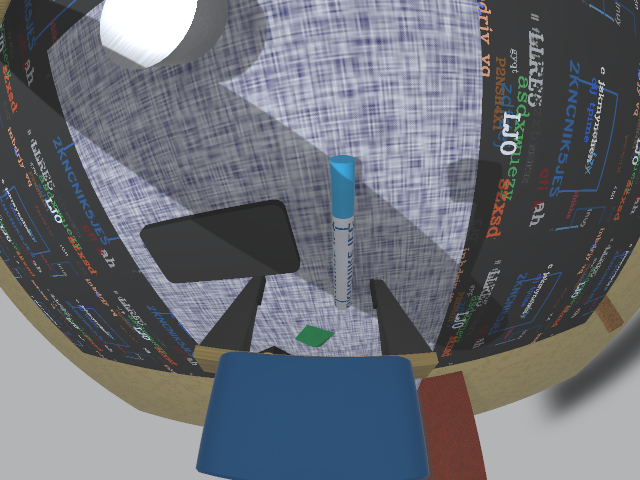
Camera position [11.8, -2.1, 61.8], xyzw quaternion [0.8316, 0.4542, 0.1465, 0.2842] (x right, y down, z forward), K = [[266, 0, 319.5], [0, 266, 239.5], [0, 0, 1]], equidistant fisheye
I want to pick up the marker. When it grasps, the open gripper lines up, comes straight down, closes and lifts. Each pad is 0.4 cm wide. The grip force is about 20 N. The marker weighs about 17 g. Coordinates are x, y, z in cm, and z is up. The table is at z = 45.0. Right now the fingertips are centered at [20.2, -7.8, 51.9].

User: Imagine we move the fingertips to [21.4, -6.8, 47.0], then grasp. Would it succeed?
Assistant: No.
